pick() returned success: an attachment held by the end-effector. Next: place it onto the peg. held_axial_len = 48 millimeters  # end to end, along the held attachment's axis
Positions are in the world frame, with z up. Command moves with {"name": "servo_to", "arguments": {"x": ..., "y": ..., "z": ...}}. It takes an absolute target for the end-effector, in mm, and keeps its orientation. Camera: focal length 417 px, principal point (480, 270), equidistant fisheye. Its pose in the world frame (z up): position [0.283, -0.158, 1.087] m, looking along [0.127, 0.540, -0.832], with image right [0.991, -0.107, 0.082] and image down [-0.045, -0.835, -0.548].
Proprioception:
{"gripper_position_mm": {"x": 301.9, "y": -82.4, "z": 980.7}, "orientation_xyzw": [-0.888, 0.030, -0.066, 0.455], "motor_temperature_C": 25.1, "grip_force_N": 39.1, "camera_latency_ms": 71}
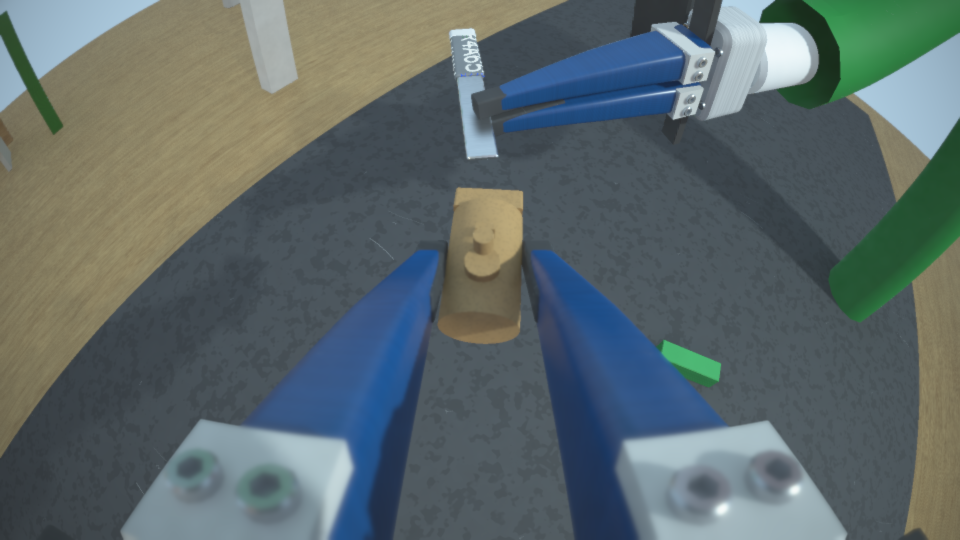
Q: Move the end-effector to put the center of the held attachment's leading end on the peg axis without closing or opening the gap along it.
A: {"name": "servo_to", "arguments": {"x": 302.0, "y": -82.4, "z": 980.8}}
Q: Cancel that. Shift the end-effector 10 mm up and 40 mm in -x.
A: {"name": "servo_to", "arguments": {"x": 261.9, "y": -82.4, "z": 990.7}}
